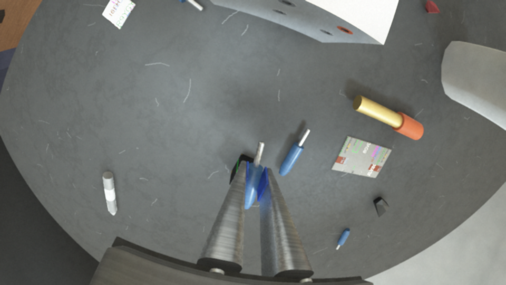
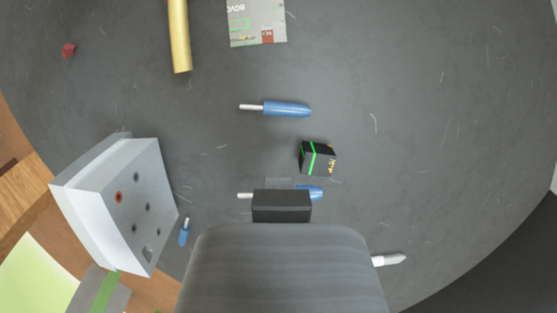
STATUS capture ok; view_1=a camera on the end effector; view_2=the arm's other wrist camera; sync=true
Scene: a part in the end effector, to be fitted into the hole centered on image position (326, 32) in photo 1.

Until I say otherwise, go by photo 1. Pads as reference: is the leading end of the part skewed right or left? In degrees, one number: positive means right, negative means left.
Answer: -7
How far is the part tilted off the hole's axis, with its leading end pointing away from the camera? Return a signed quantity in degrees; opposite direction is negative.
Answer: 4
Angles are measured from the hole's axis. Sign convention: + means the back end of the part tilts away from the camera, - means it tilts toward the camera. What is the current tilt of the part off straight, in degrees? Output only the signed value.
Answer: -4
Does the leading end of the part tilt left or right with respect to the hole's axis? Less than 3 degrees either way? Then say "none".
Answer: left
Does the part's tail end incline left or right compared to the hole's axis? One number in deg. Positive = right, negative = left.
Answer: 8
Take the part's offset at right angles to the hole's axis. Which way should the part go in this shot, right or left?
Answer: It should go right.
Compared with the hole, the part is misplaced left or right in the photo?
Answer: Left
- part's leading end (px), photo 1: (261, 141)
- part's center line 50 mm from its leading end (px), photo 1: (246, 203)
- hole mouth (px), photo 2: (136, 177)
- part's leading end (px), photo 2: (237, 195)
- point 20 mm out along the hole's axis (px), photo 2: (158, 178)
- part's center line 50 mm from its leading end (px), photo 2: (317, 192)
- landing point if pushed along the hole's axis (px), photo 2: (140, 189)
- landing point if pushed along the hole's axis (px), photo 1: (308, 24)
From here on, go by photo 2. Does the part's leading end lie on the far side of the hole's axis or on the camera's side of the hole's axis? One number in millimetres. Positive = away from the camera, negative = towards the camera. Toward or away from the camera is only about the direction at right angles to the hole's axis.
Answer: 6.4
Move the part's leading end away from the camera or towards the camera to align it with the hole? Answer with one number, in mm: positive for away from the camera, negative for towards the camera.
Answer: -6.4
